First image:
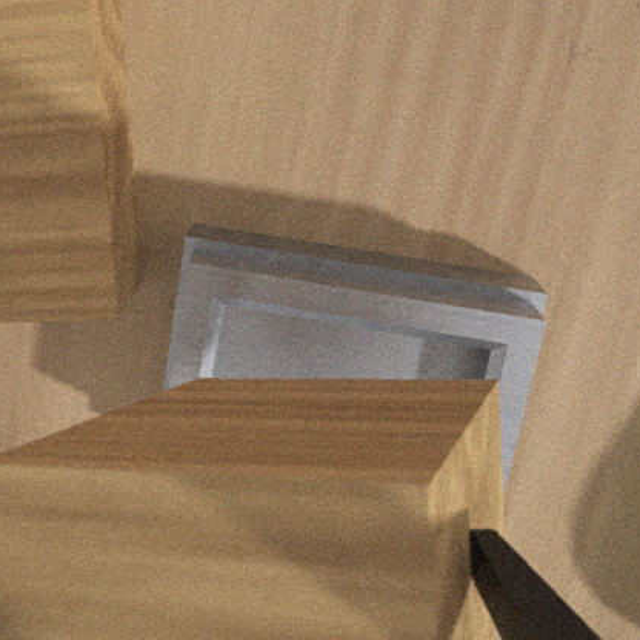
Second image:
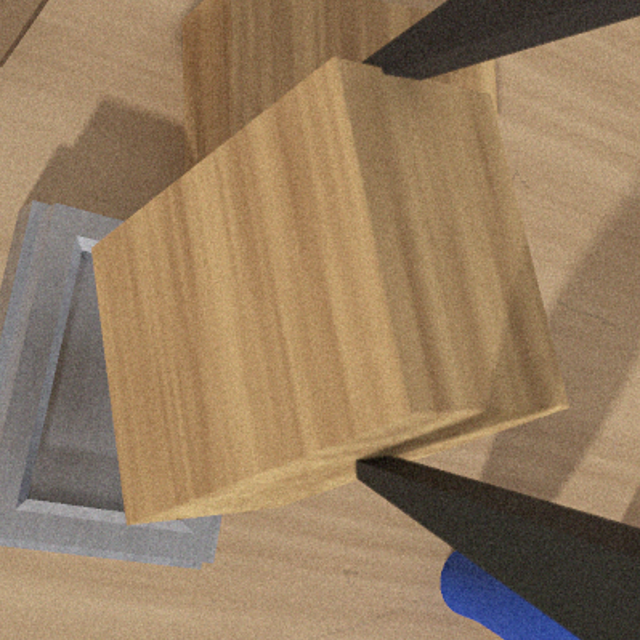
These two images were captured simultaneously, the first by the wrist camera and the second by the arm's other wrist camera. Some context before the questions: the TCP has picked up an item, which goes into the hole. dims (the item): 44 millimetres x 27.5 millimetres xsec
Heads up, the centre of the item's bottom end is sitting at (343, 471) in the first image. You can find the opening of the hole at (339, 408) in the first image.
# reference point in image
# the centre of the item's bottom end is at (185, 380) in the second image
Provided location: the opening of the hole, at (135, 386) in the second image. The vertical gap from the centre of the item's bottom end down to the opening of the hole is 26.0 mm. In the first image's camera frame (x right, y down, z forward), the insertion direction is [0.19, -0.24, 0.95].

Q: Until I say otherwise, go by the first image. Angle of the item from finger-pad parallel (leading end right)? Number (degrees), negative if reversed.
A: 20
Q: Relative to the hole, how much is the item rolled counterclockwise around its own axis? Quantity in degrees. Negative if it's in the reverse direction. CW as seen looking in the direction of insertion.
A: 14
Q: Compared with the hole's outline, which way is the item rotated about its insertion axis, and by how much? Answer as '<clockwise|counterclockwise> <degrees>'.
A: counterclockwise 14
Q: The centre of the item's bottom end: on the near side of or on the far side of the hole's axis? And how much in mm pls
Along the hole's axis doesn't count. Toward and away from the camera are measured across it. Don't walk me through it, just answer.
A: 0.0 mm
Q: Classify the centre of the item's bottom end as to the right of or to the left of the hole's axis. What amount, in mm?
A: 0.0 mm
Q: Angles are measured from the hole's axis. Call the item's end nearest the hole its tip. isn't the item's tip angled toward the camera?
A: no
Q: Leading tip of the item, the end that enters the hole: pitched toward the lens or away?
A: Away
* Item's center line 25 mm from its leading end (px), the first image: (299, 514)
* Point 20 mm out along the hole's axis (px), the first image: (342, 455)
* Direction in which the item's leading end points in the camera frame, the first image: [0.43, -0.05, 0.90]
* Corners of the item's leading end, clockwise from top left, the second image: (90, 248), (235, 258), (277, 507), (125, 525)
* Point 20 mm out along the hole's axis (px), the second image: (172, 381)
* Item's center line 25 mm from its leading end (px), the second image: (273, 332)
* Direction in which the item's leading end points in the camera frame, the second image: [-0.65, 0.35, 0.68]
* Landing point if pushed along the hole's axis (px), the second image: (135, 386)
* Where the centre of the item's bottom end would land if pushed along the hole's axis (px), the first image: (339, 408)
